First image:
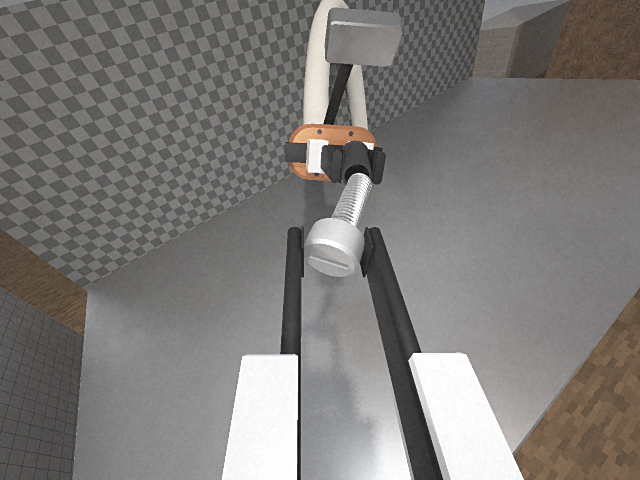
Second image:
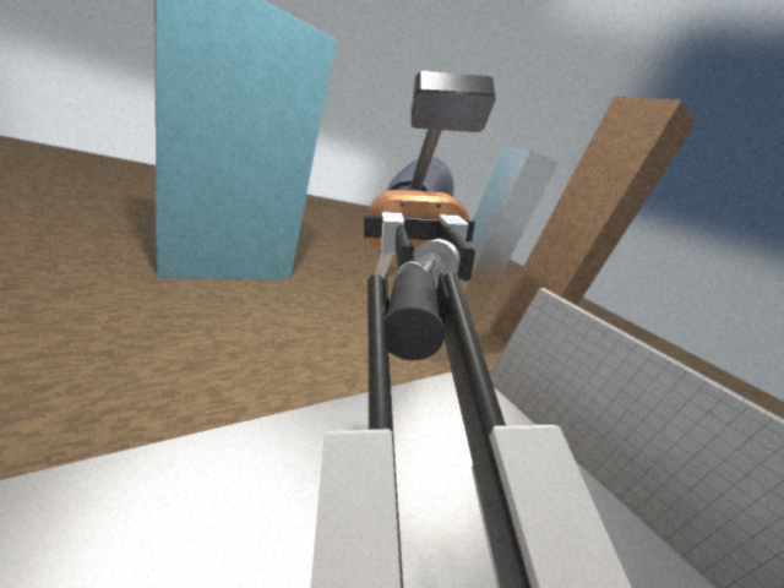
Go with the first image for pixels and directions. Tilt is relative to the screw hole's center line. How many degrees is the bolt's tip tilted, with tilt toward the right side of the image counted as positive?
18°

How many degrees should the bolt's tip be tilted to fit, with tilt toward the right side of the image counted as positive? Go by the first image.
-18°

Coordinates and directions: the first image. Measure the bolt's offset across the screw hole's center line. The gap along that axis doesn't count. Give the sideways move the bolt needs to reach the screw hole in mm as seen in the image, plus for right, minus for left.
-1.8 mm

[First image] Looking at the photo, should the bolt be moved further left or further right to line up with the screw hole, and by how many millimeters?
Further left, 1.8 mm

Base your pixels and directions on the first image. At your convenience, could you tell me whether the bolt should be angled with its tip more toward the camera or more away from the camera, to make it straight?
Away
